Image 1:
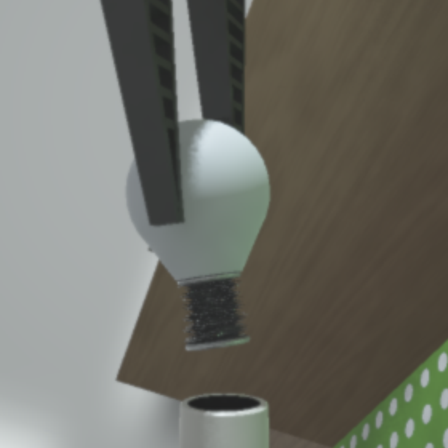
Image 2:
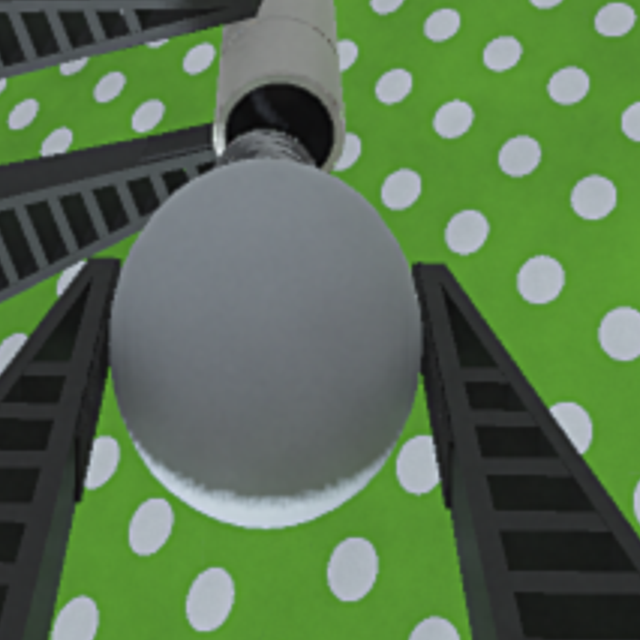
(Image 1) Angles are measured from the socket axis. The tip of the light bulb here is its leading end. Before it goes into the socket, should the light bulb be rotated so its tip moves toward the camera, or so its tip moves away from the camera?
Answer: It should be rotated so its tip moves away from the camera.

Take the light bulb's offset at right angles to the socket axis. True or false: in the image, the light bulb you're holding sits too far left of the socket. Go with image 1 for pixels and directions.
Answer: True

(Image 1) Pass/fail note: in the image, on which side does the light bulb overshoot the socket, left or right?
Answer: Left

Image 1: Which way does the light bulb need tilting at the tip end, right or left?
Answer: Left

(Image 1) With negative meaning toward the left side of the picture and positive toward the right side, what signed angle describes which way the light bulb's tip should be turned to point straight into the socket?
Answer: -8.1°

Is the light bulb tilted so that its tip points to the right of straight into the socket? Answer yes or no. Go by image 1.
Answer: yes

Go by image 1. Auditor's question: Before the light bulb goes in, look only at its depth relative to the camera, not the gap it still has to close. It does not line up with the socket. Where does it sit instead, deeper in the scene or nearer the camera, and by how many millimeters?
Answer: Nearer the camera, 2.0 mm

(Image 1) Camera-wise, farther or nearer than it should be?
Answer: Nearer

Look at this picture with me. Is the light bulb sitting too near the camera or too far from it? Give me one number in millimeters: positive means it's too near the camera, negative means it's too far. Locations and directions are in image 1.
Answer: +2.0 mm
